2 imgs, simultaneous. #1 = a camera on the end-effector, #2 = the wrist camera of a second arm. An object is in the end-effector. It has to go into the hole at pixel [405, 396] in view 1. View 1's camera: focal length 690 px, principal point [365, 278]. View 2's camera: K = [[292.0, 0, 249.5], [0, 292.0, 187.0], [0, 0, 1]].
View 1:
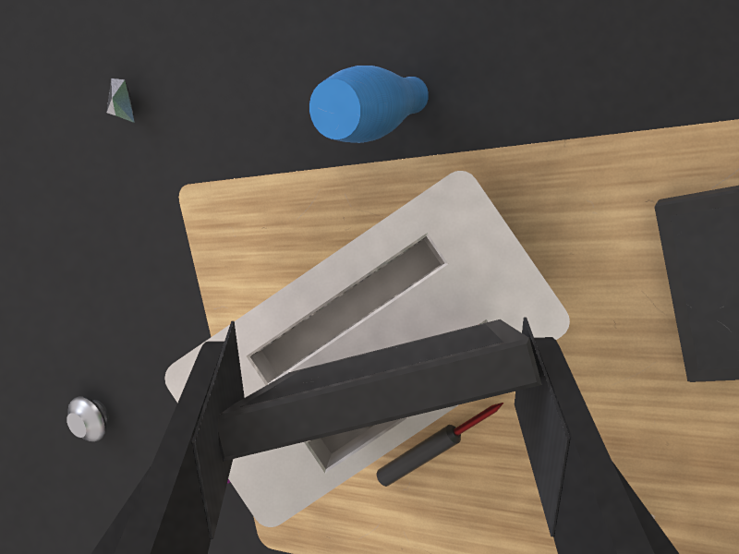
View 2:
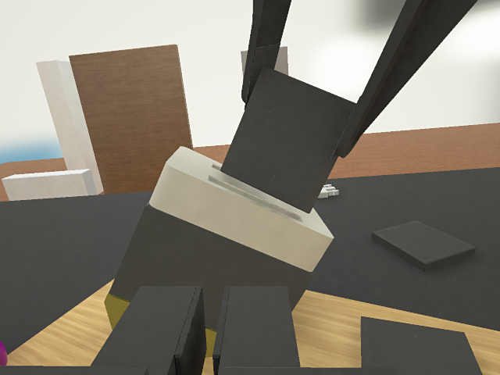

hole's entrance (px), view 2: [257, 199]
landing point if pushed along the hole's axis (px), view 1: [397, 359]

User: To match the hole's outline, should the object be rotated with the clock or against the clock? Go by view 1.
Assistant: against
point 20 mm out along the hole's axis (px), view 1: [406, 410]
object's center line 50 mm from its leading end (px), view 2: [298, 116]

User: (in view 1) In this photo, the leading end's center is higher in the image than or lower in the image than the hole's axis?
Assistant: higher

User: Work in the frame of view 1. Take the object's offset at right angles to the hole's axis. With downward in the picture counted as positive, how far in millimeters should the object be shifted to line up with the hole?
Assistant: +11 mm
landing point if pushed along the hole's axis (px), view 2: [261, 196]

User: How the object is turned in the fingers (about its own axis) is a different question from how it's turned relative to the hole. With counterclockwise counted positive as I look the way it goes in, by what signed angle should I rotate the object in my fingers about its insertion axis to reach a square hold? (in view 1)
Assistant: -13.9°

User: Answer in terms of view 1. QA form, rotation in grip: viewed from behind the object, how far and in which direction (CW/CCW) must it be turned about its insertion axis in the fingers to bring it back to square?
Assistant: 13.9° CW

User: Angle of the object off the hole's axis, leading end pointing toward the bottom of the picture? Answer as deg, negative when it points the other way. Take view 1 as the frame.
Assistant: 0.6
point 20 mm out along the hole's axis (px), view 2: [273, 170]
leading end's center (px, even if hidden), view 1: [397, 360]
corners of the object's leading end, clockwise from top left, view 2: [221, 171], [224, 170], [308, 211], [308, 213]

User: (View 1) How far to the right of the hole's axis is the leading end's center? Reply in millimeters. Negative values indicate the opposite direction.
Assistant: -2

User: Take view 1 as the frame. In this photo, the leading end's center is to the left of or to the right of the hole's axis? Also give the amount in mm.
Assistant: left, 2 mm
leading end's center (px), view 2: [264, 191]
